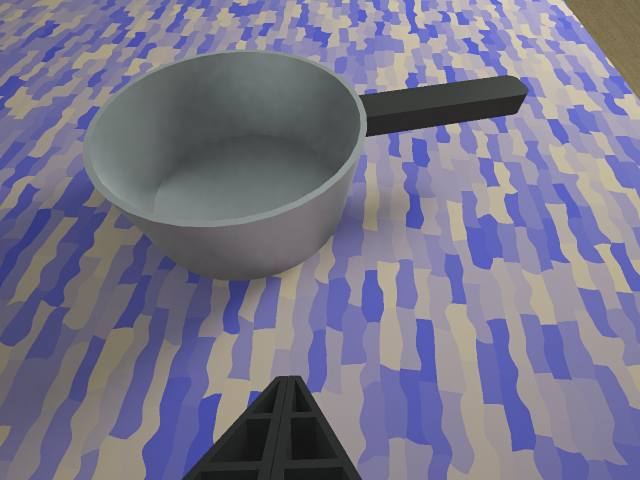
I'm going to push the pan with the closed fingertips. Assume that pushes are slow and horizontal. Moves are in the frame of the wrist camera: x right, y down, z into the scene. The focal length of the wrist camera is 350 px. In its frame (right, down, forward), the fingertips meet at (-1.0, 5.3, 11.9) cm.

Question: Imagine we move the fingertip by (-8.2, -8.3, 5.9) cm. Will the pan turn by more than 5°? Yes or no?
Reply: Yes
